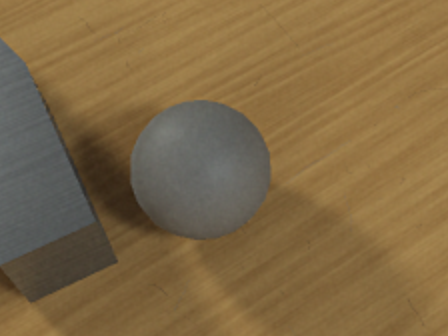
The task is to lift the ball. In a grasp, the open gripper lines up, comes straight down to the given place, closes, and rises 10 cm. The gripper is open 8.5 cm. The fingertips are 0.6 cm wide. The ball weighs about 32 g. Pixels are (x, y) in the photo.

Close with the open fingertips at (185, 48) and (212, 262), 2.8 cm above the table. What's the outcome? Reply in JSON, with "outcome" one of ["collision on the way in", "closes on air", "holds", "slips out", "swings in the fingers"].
{"outcome": "holds"}
